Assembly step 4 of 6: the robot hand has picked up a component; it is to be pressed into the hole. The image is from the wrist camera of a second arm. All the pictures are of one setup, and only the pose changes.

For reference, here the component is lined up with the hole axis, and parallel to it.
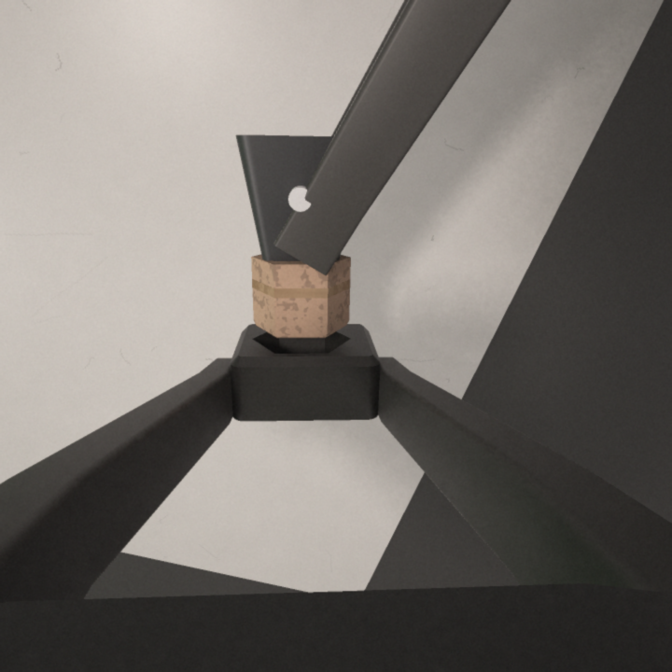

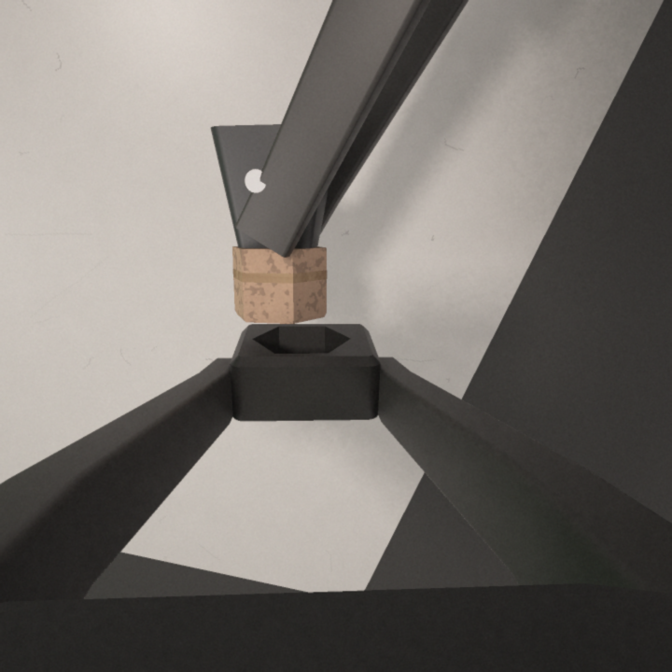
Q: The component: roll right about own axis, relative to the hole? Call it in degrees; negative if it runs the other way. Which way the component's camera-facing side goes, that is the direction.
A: -12

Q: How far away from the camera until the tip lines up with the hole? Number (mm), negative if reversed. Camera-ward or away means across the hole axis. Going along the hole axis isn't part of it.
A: -2.7

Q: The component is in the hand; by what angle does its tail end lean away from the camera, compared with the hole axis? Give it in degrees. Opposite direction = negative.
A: 6

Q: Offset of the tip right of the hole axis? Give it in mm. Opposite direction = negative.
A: -6.6
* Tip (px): [280, 315]
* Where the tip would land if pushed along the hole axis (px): [280, 336]

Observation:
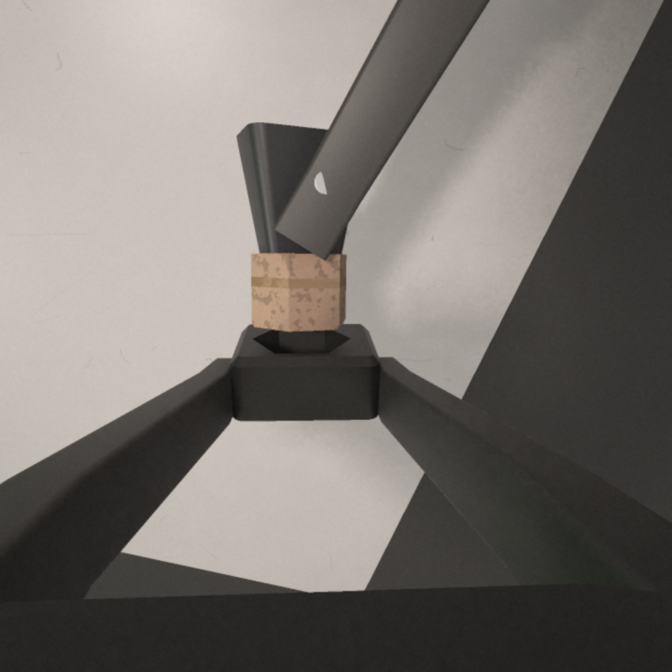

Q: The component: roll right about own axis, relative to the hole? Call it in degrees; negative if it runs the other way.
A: 18

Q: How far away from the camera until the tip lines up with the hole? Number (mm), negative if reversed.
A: 4.3

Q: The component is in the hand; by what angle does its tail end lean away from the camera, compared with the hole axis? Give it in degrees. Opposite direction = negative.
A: 10

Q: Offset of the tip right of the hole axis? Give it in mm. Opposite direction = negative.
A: -0.4
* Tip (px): [300, 325]
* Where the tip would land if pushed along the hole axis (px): [300, 343]

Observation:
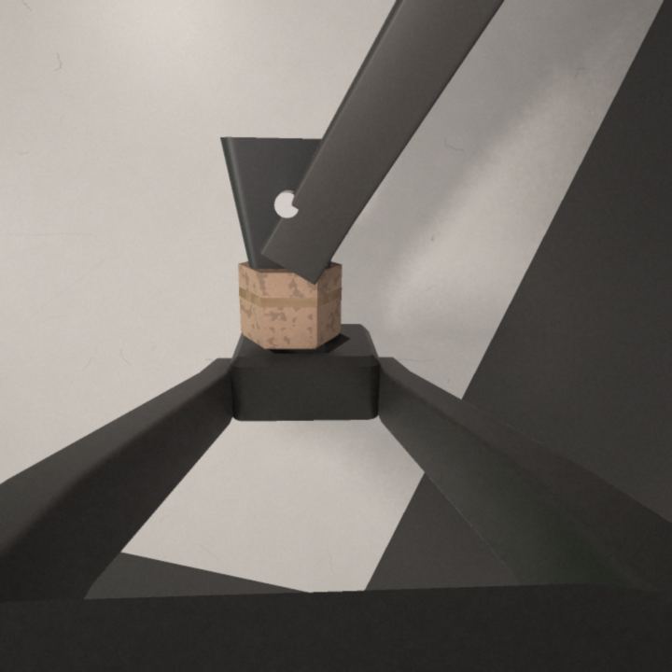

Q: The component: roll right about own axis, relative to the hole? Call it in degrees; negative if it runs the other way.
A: 0

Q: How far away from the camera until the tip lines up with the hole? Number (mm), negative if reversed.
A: 6.8

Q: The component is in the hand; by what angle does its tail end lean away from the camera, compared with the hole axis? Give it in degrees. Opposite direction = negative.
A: 0

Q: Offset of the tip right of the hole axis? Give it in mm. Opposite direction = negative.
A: -3.2
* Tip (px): [291, 334]
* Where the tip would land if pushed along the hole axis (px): [291, 346]

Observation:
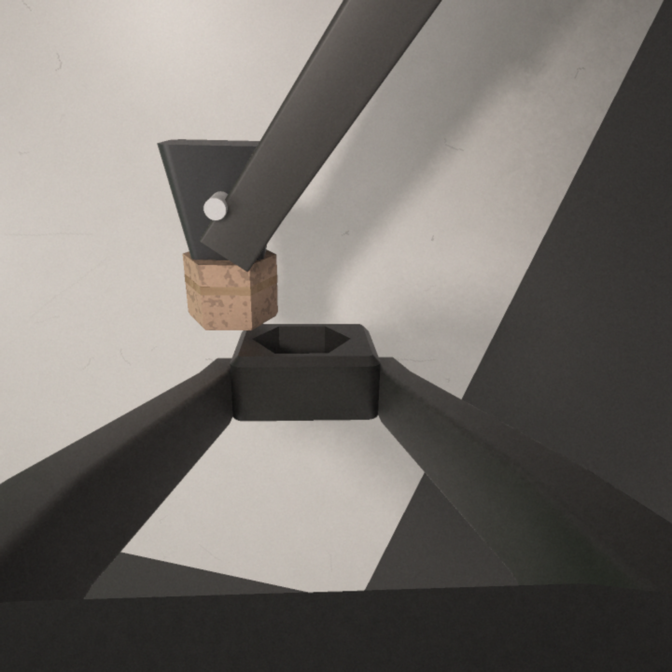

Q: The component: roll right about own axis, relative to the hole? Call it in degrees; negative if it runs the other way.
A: 0

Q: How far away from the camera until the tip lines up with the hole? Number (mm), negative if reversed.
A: -15.5

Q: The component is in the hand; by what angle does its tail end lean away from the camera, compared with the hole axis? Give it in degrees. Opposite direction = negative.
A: -6

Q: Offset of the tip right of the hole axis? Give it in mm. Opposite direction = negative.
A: -21.5
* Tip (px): [233, 316]
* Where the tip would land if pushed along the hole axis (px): [234, 325]

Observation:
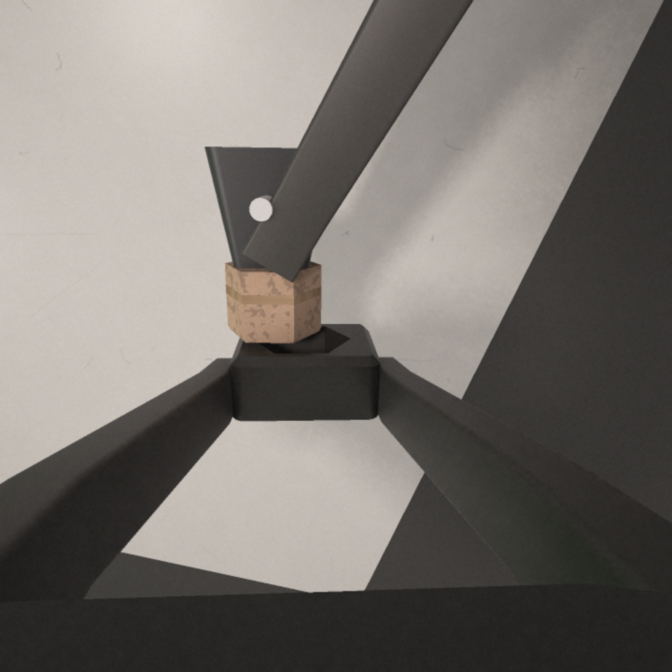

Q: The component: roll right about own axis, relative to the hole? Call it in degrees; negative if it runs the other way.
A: -4

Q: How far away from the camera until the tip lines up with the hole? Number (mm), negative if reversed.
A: -4.0

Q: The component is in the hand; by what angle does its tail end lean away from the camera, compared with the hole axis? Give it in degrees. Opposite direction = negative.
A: 0

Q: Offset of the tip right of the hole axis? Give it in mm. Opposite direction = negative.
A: -8.5
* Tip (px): [274, 330]
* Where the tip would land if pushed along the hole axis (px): [274, 335]

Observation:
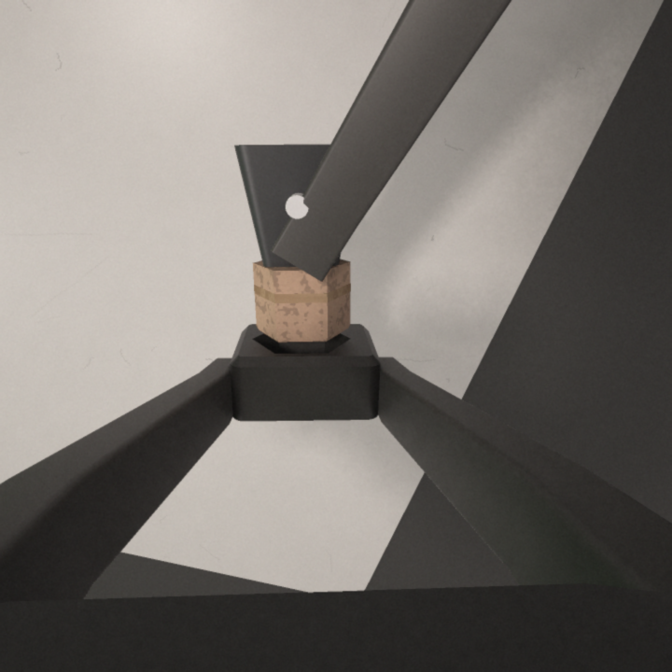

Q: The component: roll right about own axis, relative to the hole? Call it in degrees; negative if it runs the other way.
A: -1

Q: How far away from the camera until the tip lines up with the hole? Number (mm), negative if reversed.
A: -2.1

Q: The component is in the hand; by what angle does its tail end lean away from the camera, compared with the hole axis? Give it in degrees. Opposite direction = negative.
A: 0

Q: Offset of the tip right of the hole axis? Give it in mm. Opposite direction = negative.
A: 0.6
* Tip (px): [303, 329]
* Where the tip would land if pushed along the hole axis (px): [303, 336]

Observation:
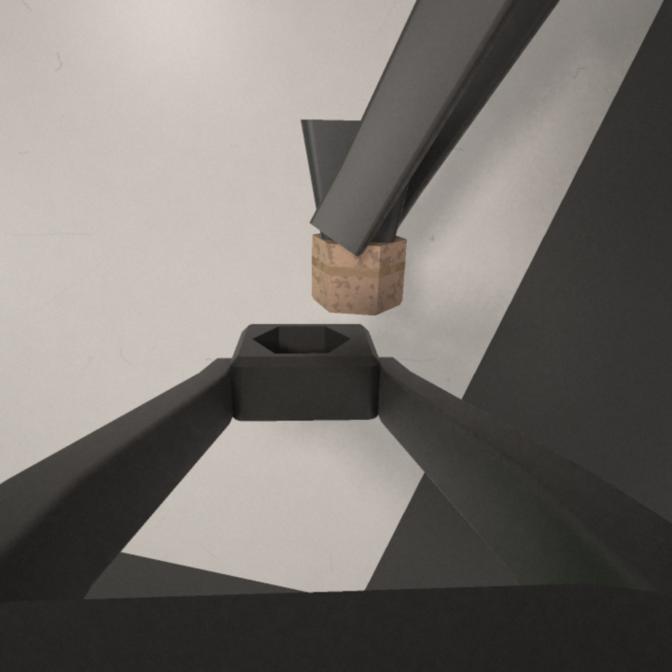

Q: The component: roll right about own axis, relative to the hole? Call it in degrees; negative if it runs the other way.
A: -11

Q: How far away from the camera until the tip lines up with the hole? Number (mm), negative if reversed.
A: -9.5

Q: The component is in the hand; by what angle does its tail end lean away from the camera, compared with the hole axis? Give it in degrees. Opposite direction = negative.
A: -3

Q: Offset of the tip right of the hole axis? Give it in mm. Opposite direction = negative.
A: 17.2
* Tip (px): [356, 302]
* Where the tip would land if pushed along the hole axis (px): [355, 330]
